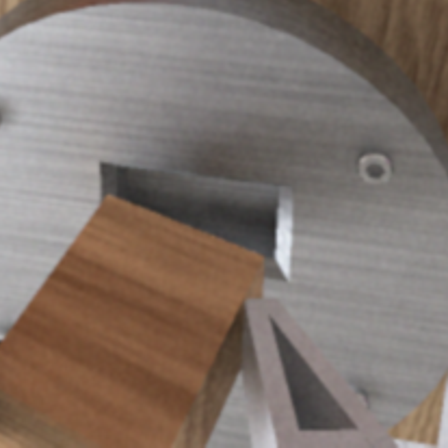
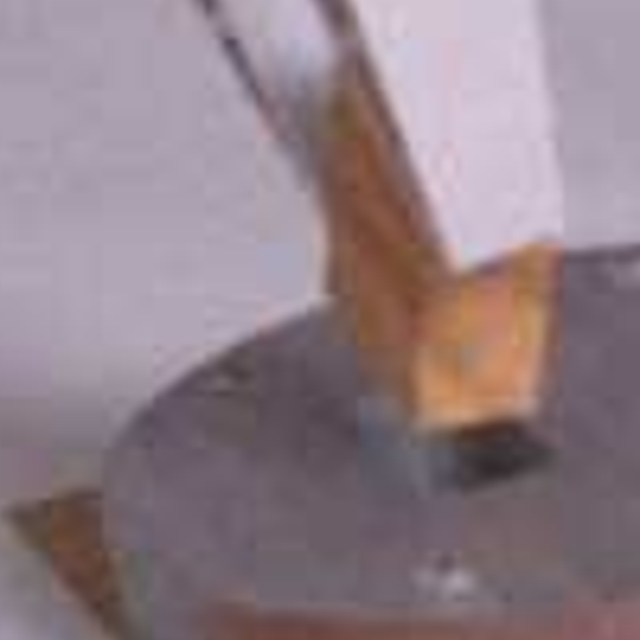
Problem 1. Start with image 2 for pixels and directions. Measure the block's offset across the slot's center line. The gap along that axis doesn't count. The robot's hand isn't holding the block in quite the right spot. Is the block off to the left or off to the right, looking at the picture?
It's off to the left.
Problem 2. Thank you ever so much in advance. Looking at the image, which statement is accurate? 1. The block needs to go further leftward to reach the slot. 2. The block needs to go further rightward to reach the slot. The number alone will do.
2
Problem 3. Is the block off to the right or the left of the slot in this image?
The left
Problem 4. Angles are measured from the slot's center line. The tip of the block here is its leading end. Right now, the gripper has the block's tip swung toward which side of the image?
Left
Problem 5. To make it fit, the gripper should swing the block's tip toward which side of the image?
Right
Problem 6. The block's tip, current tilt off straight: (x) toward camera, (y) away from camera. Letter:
y
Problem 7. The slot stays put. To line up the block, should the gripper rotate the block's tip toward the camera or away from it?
Rotate the tip 14° toward the camera.
